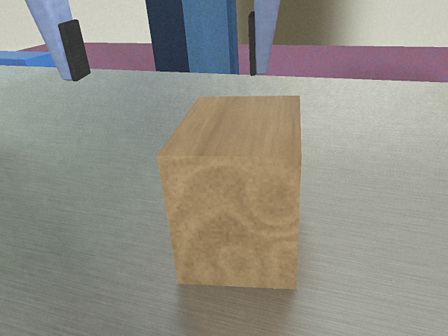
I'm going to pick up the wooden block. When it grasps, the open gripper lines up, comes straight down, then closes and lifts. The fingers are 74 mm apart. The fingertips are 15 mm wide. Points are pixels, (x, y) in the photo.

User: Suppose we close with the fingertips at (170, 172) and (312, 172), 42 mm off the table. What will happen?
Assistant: It's held firmly, and lifts cleanly.
